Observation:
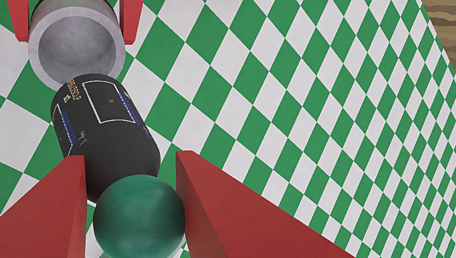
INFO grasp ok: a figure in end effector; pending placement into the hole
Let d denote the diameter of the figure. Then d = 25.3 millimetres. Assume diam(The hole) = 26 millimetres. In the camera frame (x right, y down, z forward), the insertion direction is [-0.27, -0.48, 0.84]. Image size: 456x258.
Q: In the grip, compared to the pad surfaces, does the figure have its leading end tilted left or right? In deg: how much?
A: 12° left
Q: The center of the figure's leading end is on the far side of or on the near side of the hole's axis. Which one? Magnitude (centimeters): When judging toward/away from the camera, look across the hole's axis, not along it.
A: 1.03 cm to the far side
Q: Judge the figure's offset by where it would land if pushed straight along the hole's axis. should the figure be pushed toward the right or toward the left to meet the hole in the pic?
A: toward the left
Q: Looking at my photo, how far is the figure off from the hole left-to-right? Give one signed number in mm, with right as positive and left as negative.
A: +2.1 mm
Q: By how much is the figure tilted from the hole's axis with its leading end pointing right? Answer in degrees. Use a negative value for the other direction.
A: -8
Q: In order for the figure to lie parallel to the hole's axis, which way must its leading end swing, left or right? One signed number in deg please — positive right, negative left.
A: +8
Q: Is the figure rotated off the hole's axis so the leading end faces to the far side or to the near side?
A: near side
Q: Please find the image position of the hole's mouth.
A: (77, 52)
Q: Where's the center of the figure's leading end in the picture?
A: (91, 108)
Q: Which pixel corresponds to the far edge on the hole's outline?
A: (82, 87)
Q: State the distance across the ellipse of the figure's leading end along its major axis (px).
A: 77
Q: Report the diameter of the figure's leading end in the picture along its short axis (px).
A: 66
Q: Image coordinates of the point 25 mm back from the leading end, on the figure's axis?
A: (108, 148)
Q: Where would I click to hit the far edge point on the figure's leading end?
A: (94, 140)
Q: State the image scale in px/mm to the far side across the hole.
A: 2.8
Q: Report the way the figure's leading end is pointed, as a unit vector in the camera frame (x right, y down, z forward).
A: [-0.40, -0.51, 0.76]
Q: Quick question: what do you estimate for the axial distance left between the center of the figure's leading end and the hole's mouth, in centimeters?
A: 2.39
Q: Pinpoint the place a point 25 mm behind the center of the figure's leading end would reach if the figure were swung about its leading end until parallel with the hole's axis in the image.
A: (95, 145)
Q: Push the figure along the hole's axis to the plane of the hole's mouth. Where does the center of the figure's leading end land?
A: (87, 80)
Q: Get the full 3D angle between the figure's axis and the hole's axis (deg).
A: 9
